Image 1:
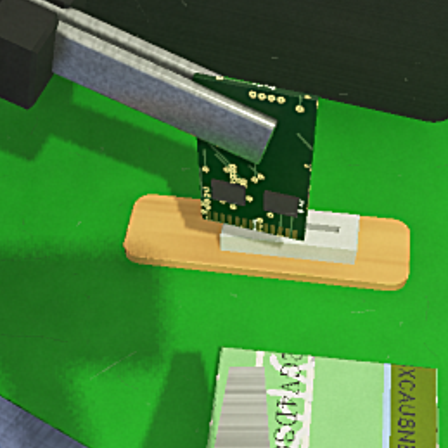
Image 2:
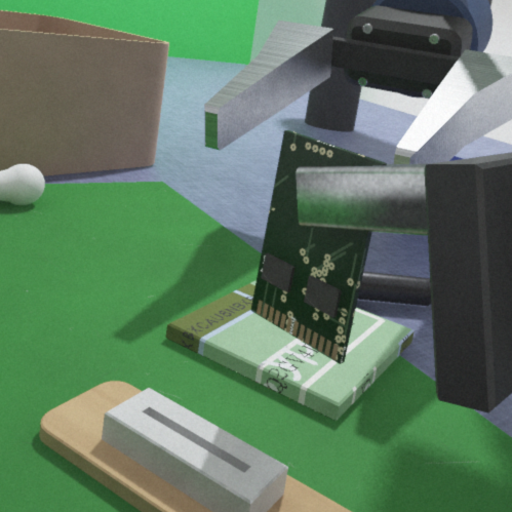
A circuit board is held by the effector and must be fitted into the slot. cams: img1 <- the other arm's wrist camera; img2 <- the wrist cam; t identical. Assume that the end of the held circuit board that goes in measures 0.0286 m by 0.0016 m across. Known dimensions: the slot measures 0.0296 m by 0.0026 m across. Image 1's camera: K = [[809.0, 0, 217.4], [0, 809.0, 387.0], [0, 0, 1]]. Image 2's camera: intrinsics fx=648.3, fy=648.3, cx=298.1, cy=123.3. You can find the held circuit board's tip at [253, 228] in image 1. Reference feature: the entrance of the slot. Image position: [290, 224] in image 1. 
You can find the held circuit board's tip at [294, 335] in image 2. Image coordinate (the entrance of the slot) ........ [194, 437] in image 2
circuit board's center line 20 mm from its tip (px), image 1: [253, 174]
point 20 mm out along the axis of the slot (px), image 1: [295, 176]
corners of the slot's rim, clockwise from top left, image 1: [243, 216], [339, 226], [339, 232], [242, 222]
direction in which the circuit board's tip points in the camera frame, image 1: [0.03, 0.50, 0.87]
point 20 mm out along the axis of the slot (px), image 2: [206, 355]
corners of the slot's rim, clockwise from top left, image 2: [141, 411], [149, 406], [251, 466], [244, 472]
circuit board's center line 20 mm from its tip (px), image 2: [310, 256]
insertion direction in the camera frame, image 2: [-0.16, 0.97, 0.16]
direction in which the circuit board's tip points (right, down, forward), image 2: [-0.18, 0.97, 0.16]
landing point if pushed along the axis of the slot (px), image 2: [281, 413]
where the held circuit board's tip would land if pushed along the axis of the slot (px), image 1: [251, 276]
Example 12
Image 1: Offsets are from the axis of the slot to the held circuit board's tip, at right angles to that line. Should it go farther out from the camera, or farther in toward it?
Farther out from the camera, 21.1 mm.
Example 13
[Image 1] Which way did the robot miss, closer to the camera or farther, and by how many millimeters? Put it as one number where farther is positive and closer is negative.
-21.1 mm
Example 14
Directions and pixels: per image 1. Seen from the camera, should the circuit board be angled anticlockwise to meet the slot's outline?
Yes
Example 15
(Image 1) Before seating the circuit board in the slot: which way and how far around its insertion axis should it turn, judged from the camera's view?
counterclockwise 10°
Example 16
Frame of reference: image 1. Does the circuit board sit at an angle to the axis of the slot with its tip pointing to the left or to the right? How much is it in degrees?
1° right
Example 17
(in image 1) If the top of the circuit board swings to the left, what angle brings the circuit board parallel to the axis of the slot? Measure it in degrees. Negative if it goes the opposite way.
-1
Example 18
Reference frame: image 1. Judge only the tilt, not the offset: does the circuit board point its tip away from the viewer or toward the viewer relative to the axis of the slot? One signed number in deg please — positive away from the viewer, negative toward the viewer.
1
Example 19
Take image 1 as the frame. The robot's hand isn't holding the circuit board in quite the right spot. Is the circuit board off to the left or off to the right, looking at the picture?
It's off to the left.
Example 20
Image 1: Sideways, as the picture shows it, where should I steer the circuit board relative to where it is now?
Further right
